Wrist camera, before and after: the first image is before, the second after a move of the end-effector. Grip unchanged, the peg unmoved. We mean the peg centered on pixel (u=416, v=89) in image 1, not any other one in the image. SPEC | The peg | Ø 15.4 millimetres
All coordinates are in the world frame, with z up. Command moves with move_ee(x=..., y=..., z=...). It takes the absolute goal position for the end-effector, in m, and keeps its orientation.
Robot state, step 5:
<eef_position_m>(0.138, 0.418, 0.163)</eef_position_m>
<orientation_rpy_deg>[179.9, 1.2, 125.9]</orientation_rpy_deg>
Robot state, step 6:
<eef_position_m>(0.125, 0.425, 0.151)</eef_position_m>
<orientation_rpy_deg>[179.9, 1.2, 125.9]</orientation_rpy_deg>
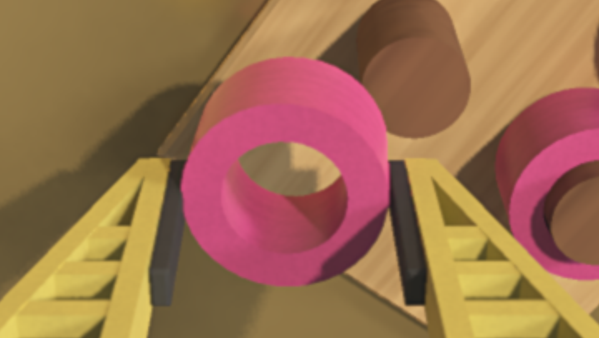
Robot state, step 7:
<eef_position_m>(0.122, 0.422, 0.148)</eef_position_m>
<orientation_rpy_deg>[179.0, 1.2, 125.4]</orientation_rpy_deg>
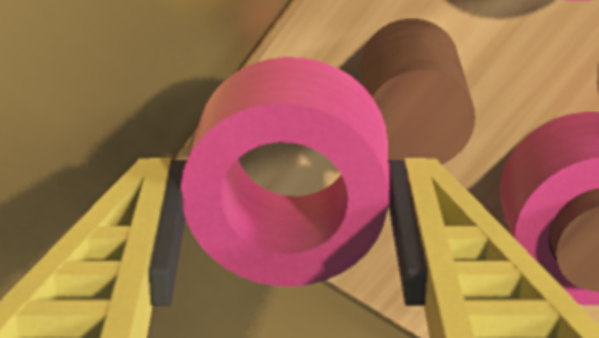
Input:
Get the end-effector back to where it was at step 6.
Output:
move_ee(x=0.125, y=0.425, z=0.151)
